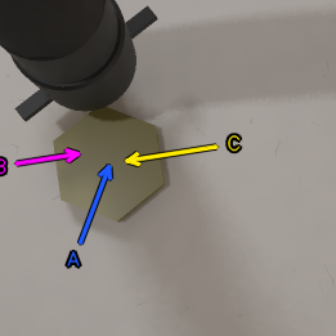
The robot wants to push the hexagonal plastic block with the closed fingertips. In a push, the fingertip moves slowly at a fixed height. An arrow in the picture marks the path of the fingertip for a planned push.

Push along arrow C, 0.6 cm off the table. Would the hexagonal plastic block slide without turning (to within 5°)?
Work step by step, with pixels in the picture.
The push goes from (215, 146) to (127, 160).
In the picture, it goes mostly left.
The center of mass is at (109, 163).
The push's line passes through the center of mass.
Pushing left, through the center of mass, slides it with almost no turn.
Answer: Yes
